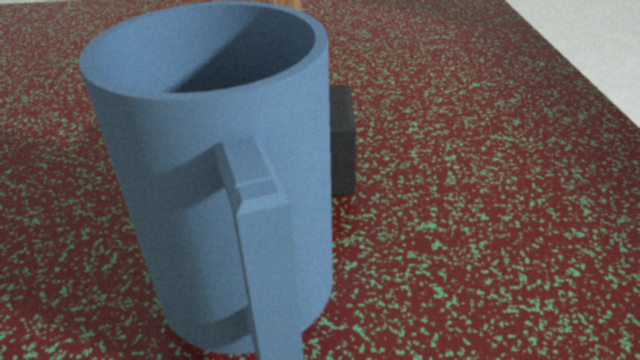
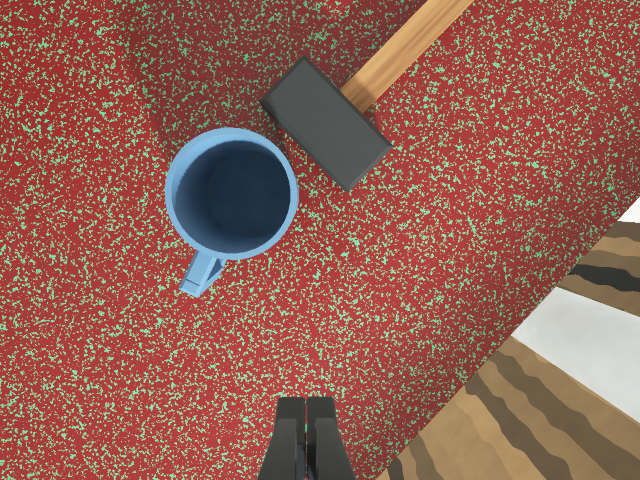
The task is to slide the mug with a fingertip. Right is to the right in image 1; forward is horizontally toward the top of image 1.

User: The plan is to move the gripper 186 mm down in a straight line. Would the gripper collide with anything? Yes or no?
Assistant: No
